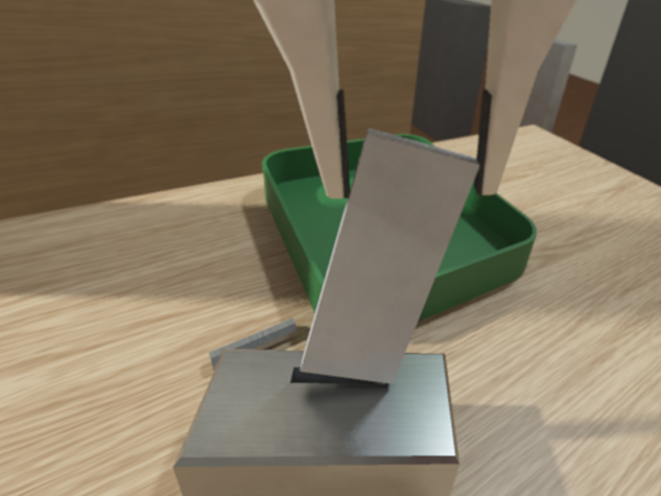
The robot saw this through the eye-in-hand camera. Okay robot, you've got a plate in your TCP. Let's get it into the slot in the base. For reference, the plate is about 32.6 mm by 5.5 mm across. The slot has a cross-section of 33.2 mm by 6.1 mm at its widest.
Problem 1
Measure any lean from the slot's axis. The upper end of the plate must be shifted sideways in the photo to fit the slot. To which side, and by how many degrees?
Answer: Left, 12°
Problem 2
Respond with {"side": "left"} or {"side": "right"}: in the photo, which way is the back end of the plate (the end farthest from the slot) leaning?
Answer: {"side": "right"}
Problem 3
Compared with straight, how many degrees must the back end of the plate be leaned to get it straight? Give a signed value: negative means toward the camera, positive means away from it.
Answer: -6°
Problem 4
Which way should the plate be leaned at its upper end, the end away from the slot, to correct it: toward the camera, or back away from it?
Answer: Toward the camera
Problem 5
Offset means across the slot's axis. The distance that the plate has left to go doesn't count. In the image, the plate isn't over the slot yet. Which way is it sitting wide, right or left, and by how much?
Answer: Right, 3.1 mm
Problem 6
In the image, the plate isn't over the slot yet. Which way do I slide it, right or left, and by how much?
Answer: Left, 3.1 mm
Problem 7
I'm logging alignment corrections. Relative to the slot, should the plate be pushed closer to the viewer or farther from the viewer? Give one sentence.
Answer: It should be pushed farther from the viewer.
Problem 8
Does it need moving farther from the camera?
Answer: Yes.
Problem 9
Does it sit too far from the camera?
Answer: No.
